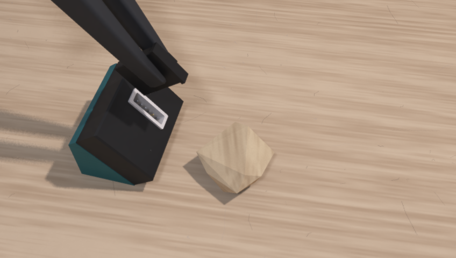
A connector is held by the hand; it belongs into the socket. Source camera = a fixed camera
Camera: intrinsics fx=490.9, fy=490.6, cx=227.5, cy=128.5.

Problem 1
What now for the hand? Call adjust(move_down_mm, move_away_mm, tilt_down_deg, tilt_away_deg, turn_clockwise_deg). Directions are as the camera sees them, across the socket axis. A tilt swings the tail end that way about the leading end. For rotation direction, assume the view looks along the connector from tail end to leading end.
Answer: adjust(17.4, 12.7, -1, -1, 1)

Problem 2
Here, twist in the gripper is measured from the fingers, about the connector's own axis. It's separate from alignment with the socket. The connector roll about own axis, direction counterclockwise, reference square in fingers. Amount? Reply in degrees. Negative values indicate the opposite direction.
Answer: +7
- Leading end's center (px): (131, 79)
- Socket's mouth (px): (149, 108)
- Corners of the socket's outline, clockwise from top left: (137, 92), (165, 116), (161, 124), (133, 100)
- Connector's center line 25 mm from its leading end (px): (166, 64)
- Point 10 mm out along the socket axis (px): (162, 104)
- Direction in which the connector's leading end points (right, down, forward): [-0.77, 0.20, 0.60]
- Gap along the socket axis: 9.6 mm
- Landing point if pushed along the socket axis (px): (119, 84)
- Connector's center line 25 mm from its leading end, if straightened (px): (165, 64)
